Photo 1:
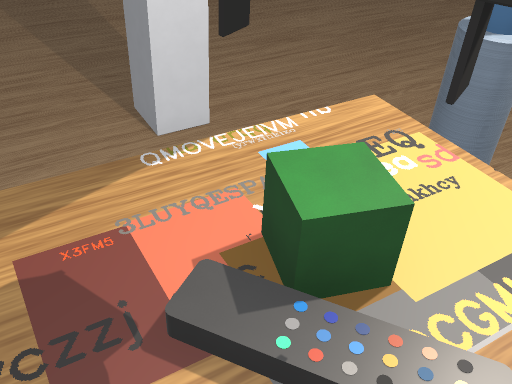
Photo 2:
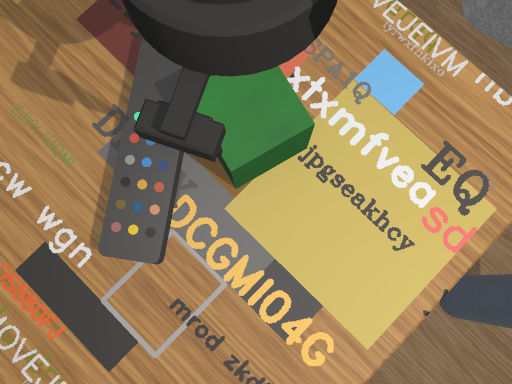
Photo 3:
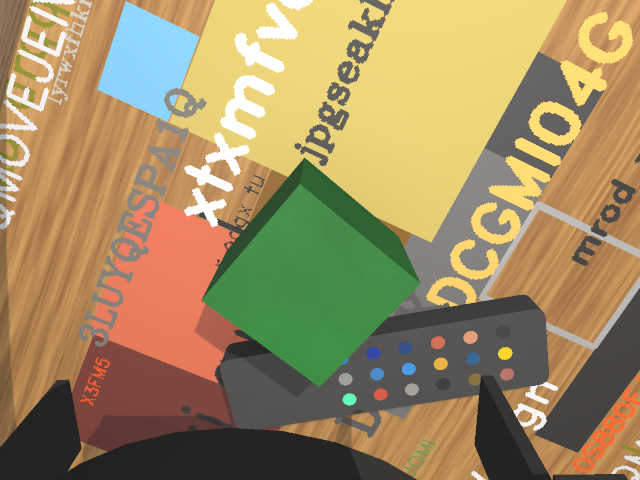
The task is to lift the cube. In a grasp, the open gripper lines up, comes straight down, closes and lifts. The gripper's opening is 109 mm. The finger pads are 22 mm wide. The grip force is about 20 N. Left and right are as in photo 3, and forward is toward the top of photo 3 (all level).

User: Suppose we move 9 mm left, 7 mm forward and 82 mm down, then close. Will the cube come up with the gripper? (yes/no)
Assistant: no

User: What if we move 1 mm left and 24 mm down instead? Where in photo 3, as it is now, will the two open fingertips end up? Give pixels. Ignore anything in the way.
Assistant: [106, 366] and [452, 363]

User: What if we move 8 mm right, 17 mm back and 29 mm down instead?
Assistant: [145, 402] and [470, 399]

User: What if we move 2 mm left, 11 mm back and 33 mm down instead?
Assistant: [118, 381] and [440, 378]

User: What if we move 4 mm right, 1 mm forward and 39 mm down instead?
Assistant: [138, 340] and [456, 337]

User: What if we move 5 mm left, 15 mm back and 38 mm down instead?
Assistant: [116, 382] and [427, 379]
